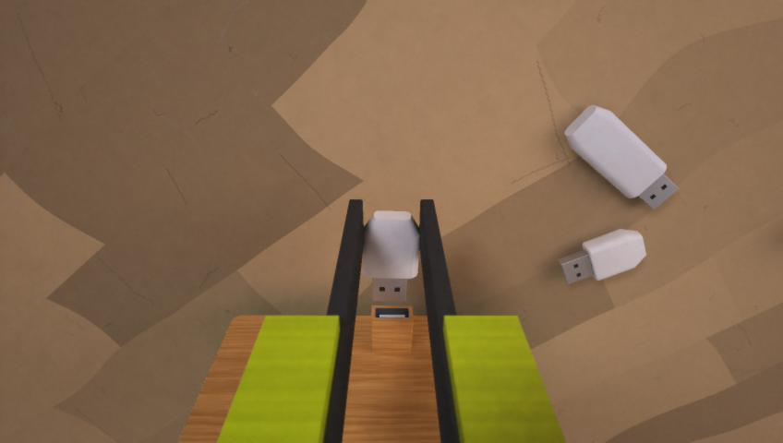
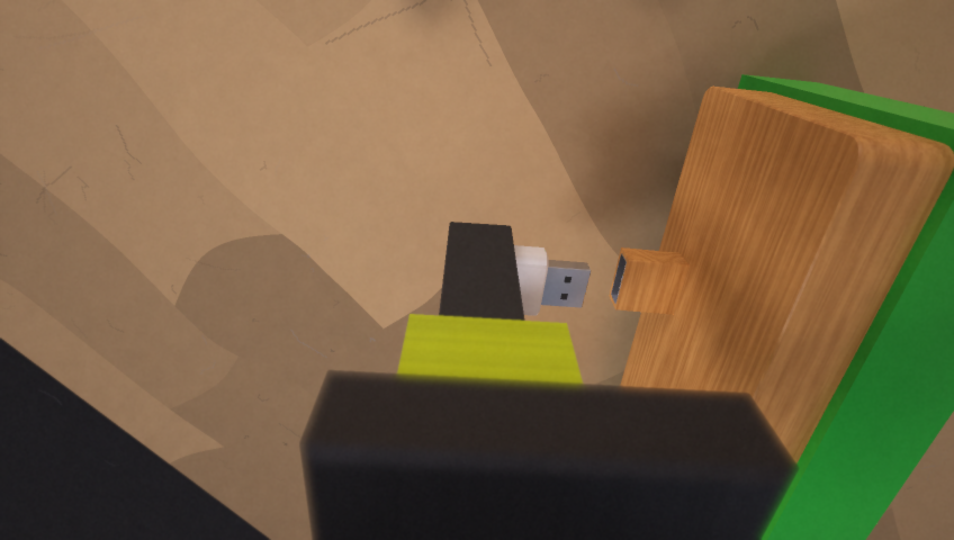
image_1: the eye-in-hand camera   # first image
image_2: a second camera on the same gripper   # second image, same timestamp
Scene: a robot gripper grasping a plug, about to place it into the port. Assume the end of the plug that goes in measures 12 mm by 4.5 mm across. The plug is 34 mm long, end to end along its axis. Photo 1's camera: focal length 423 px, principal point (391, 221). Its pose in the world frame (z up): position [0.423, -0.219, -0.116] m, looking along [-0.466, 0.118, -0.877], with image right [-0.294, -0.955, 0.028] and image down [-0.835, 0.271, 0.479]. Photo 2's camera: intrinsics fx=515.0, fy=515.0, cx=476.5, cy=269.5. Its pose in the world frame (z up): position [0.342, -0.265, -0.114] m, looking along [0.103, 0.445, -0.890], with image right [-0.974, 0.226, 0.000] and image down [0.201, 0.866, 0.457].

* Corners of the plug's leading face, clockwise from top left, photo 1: (372, 293), (405, 293), (405, 302), (372, 301)
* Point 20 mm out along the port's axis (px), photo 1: (393, 269)
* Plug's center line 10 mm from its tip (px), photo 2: (548, 282)
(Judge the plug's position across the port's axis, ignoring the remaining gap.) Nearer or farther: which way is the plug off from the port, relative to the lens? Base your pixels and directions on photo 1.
Nearer
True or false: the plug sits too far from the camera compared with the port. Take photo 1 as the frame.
False
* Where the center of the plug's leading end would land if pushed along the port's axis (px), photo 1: (388, 318)
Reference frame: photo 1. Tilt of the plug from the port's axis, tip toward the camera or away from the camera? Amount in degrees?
Away, 2.1°
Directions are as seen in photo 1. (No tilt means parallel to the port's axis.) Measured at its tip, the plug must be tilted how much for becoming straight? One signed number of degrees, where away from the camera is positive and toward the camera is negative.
-2.1°
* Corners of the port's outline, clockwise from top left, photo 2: (621, 253), (626, 262), (615, 303), (611, 293)
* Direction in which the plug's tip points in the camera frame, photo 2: [0.99, 0.07, 0.08]
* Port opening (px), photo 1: (392, 312)
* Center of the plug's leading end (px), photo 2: (585, 285)
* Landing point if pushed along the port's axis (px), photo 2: (620, 288)
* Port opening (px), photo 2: (618, 278)
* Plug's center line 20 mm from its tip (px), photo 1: (391, 252)
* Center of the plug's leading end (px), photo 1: (389, 297)
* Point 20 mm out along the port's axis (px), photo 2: (547, 272)
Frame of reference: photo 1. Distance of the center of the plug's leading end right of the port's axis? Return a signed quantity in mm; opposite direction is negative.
-1.3
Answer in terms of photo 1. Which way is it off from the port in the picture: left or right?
Left
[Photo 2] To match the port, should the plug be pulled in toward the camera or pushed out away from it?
Pushed out
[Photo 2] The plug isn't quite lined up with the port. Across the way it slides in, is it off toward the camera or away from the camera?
toward
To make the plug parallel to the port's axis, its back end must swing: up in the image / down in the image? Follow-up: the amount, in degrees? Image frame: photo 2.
Up, 0.8°
